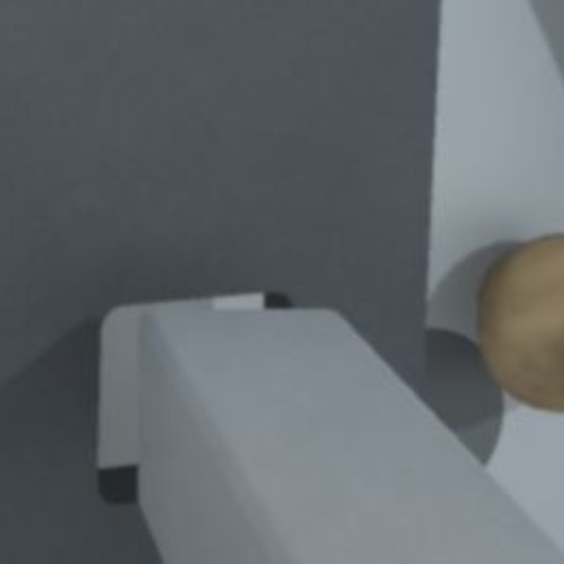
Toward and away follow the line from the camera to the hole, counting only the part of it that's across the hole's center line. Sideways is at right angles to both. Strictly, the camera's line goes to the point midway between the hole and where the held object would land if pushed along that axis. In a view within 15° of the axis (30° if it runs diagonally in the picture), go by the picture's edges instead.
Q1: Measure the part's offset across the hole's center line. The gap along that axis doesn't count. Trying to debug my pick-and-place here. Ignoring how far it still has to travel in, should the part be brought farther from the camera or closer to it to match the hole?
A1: Farther
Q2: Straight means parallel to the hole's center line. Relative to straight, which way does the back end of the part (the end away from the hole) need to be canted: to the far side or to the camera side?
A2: Far side
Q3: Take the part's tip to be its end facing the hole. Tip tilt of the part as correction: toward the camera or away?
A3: As correction, the tip should be tilted 10° toward the camera.
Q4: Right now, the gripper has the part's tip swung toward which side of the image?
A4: Right
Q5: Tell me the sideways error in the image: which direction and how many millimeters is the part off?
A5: Right, 2.4 mm
